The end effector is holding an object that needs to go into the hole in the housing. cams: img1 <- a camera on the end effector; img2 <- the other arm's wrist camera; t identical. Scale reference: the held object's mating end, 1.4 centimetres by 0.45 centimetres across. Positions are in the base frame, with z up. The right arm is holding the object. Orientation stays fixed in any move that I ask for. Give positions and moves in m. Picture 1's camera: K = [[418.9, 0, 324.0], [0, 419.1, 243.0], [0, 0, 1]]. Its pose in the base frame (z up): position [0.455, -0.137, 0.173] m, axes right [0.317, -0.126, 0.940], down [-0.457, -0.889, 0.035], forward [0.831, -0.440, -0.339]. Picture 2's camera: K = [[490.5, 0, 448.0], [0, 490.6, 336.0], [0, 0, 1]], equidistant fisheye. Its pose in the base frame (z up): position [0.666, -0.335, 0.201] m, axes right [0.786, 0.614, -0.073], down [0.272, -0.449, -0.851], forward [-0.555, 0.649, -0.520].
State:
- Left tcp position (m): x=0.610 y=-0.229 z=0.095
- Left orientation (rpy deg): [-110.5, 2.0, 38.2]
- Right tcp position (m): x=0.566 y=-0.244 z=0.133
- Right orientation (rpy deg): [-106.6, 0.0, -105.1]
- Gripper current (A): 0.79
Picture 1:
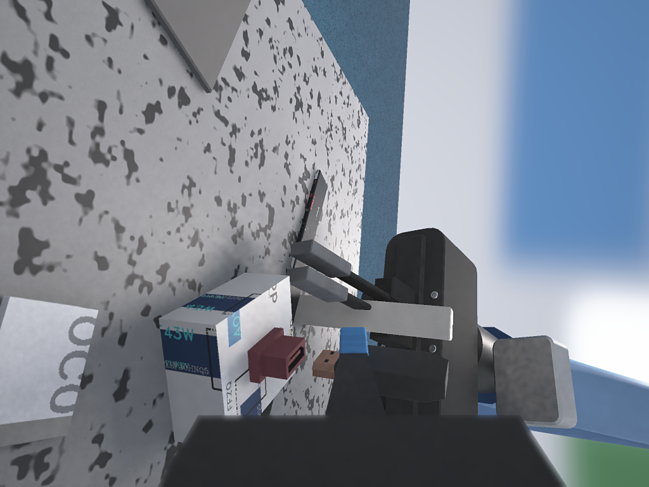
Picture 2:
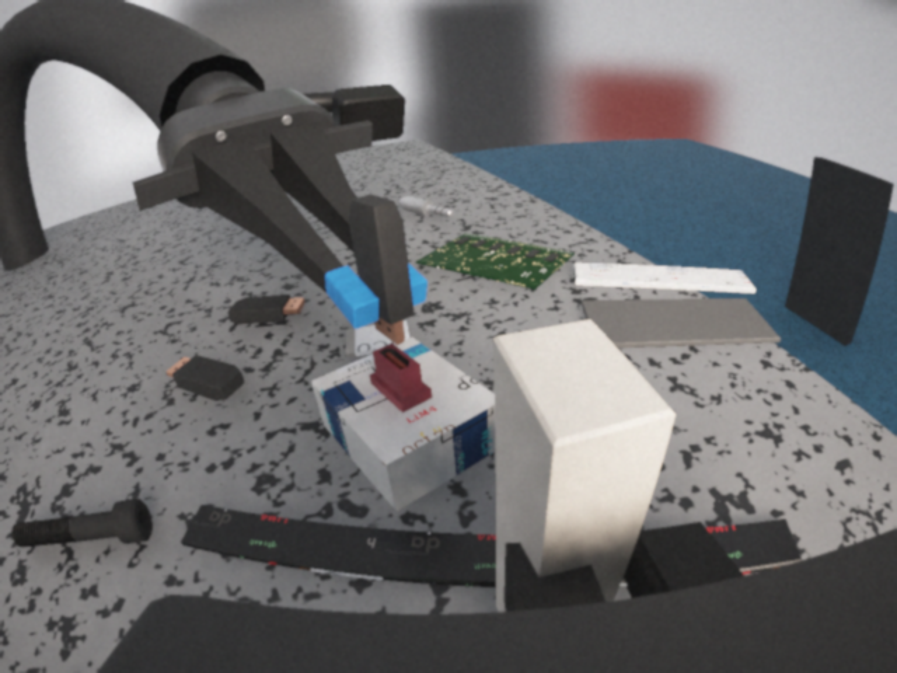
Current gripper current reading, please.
0.79 A
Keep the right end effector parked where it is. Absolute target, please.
x=0.566 y=-0.244 z=0.133
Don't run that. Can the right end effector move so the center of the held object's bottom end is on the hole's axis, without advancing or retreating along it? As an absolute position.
x=0.566 y=-0.244 z=0.133
